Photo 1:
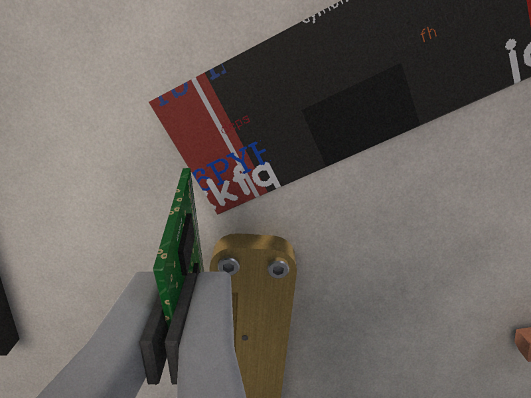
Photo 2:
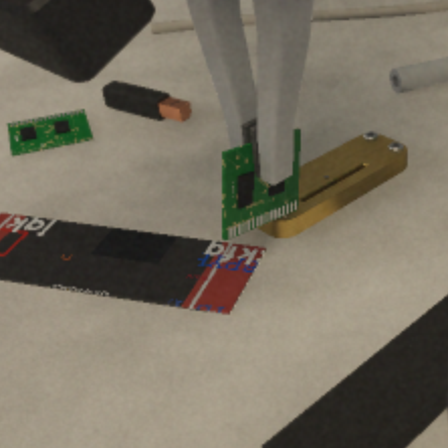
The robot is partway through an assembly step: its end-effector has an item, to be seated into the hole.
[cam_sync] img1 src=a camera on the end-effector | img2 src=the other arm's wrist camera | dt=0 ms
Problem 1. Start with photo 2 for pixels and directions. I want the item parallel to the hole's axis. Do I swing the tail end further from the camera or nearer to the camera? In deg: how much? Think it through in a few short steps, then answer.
If it were straight, the item would be seen about 55° from end-on
It's seen about 63° from end-on
Its tail end leans 63 - 55 = 8° further from the camera, so its leading end points nearer to the camera
Final answer: 8 deg nearer
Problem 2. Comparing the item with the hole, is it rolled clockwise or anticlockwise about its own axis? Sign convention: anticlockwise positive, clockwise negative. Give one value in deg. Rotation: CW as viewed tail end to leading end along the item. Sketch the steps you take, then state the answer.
Across its leading end, its midline runs from (223, 240) to (296, 209)
Matched to the hole, that would run from (221, 239) to (298, 210)
So it's rolled about 4° anticlockwise
Final answer: 4
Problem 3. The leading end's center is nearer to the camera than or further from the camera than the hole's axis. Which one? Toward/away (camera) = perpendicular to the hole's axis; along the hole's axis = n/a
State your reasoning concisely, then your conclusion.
Photo 2: leading end at (261, 224), hole at (334, 181)
Photo 1: leading end at (195, 226), hole at (230, 336)
Let g be the gap along the axis, d the offset away from photo 2's camera, and s the offset to the right in photo 2
s ≈ -26.8 mm
In photo 2 it looks -13.2 mm out along the axis: 0.85 g + 0.53 d + 0.03 s = -13.2
In photo 1 it looks -11.6 mm across the axis (right is positive): 0.79 d - 0.61 s = -11.6
Solving: g = 7.5 mm, d = -35.4 mm
Final answer: Nearer
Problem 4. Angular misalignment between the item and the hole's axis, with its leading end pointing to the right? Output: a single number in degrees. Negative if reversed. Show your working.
Leading end at (261, 224)
10 mm back along its center line: (262, 197)
If it were straight, that would be at (259, 199)
The difference has a component of 3.0 px to the right
At about 3.07 px/mm, that's 3.0 / 3.07 = 1.0 mm
Its tail end leans asin(1.0 / 10) = 6° that way, so its leading end points to the left
Final answer: -6
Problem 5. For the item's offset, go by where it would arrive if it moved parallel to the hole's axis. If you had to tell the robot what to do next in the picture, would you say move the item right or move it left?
I'd say move it right.
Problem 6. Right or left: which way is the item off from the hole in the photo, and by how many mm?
Left, 26.8 mm
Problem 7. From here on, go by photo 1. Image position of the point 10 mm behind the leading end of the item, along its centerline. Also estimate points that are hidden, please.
(189, 255)
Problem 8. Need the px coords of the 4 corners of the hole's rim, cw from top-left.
(228, 293), (236, 293), (233, 374), (226, 374)
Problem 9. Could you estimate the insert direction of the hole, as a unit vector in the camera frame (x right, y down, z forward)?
[0.00, -0.43, 0.90]
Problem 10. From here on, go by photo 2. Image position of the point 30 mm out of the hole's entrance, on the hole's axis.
(331, 111)
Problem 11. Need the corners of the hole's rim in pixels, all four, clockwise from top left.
(299, 198), (362, 163), (367, 165), (303, 201)
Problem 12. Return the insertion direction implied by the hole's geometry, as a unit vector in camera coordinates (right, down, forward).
[0.01, 0.85, 0.52]
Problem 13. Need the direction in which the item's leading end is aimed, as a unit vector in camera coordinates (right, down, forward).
[-0.07, 0.92, 0.39]
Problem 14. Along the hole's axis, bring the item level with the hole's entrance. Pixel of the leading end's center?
(263, 242)
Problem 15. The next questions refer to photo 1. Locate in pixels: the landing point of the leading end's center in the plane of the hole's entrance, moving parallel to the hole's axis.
(199, 212)
